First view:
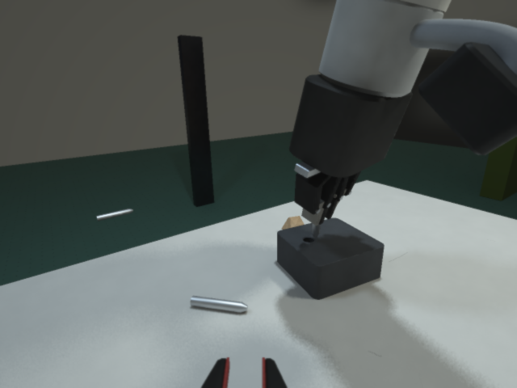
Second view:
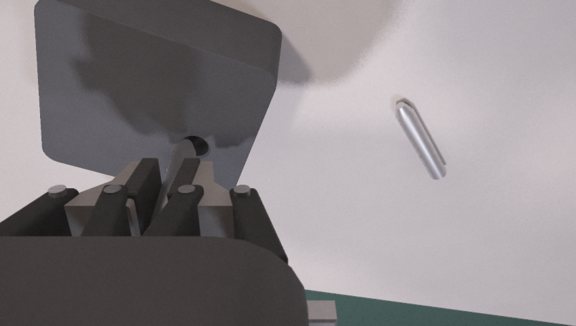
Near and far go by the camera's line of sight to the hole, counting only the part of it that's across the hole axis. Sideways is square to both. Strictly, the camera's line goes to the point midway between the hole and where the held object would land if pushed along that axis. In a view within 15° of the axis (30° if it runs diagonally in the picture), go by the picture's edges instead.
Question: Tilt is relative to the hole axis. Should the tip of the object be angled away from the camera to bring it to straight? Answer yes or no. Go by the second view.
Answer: no

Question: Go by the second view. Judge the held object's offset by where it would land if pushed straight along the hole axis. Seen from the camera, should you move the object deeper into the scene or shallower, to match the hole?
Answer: Deeper

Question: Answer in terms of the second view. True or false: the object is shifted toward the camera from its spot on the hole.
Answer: True

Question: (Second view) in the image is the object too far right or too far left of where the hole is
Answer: too far left

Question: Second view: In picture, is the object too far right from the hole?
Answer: No
